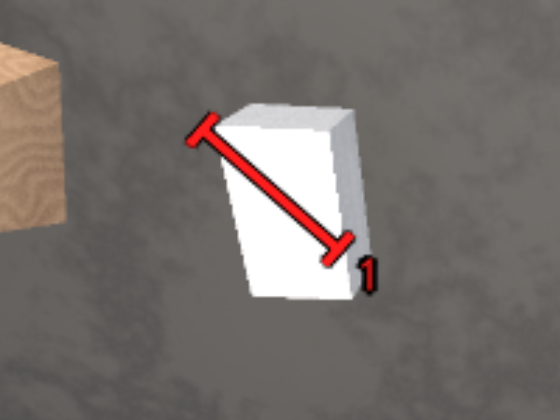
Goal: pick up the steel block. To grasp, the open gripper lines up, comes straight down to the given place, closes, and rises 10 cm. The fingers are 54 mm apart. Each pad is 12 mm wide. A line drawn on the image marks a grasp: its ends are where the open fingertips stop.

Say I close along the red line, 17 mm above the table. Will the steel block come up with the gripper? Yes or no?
No
